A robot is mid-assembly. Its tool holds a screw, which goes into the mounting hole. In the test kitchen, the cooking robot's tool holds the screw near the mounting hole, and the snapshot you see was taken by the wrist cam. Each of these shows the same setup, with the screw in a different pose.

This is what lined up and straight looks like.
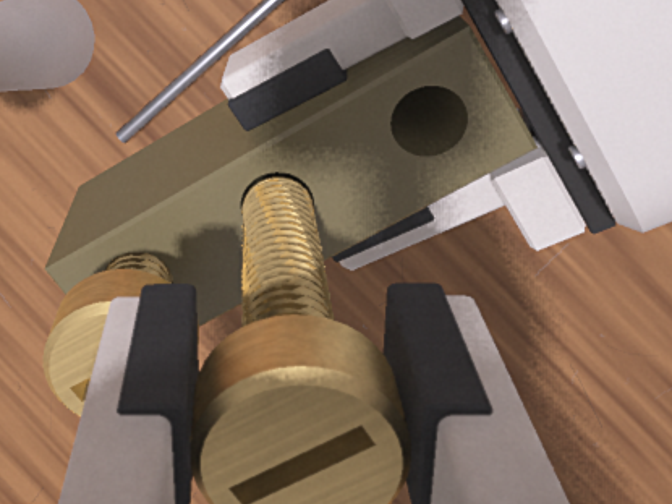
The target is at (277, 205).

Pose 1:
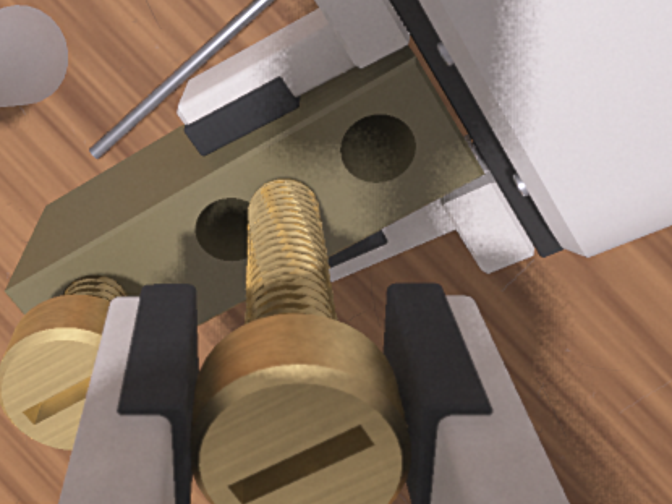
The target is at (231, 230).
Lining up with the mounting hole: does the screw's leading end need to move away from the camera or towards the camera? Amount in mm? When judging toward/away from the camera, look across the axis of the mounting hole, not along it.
Away, 6.0 mm
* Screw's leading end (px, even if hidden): (283, 209)
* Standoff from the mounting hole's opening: 2.0 mm

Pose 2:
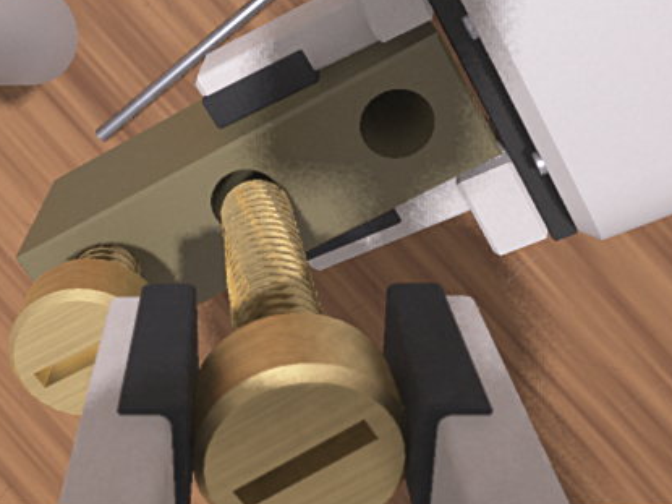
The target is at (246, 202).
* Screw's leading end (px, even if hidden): (255, 210)
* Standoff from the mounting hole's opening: 3.9 mm

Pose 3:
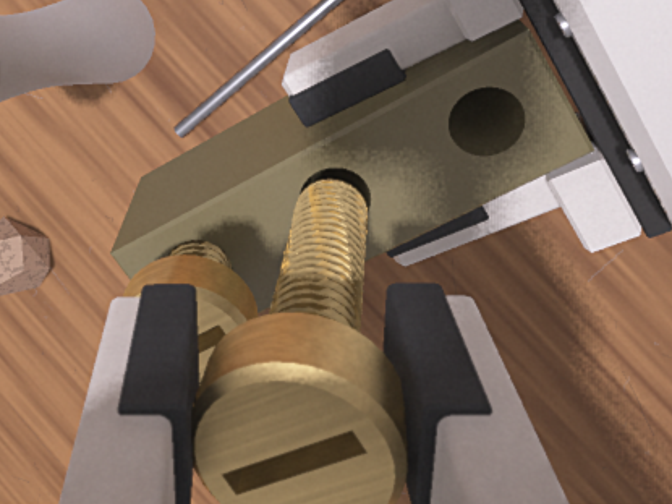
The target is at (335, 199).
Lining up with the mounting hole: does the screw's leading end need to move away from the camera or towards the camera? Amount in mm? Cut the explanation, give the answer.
Away, 1.8 mm
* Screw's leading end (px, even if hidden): (331, 210)
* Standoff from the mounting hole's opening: 7.9 mm

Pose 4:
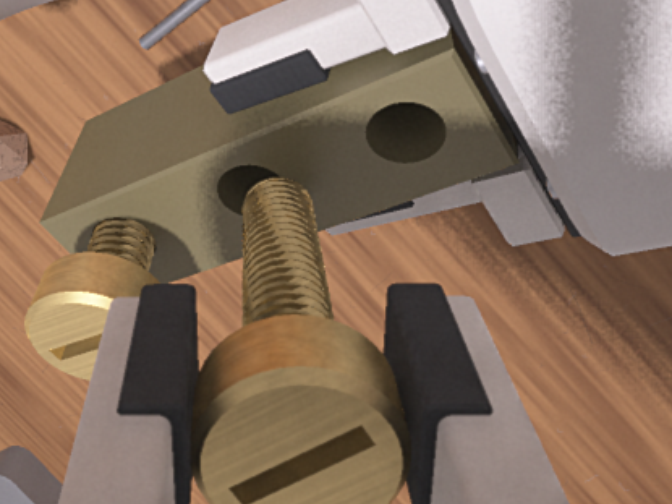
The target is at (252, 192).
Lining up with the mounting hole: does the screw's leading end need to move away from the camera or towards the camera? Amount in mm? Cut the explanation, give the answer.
Away, 1.1 mm
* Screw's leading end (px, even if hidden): (277, 207)
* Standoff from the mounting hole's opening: 4.8 mm
